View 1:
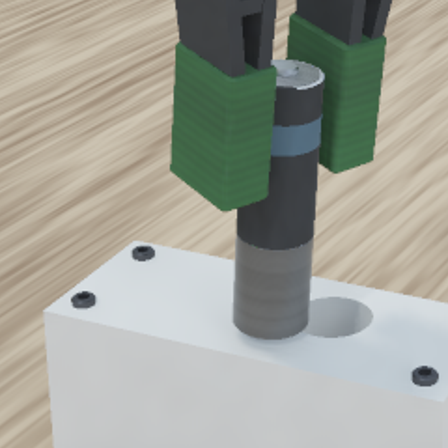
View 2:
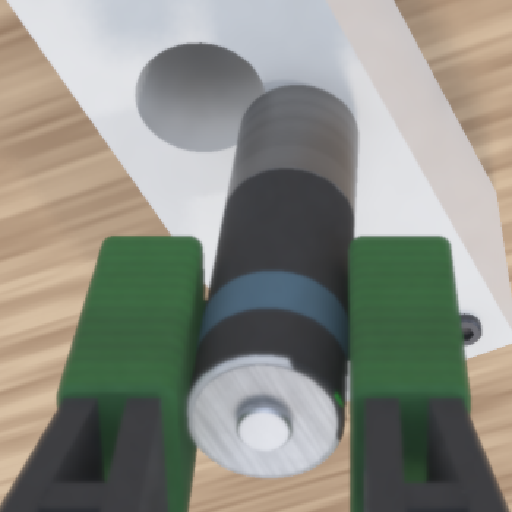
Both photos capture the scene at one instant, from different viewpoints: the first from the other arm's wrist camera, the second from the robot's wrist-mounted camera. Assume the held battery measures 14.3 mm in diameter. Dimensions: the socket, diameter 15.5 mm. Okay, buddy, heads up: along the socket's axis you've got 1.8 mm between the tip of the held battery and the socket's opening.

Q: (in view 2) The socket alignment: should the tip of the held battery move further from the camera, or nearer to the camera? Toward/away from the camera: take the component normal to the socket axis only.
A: nearer

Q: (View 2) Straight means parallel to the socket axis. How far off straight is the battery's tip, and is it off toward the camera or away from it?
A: 4°, away from the camera

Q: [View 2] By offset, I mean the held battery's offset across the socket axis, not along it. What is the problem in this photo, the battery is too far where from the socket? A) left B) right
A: B
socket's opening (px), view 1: (332, 316)
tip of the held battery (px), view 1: (270, 320)
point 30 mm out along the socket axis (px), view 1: (330, 171)
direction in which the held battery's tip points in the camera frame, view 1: [-0.07, 0.95, 0.32]
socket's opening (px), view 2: (200, 98)
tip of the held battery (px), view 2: (299, 135)
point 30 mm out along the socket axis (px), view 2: (175, 260)
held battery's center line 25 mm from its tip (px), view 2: (284, 257)
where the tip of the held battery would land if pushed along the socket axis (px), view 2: (299, 126)
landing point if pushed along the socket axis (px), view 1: (270, 329)
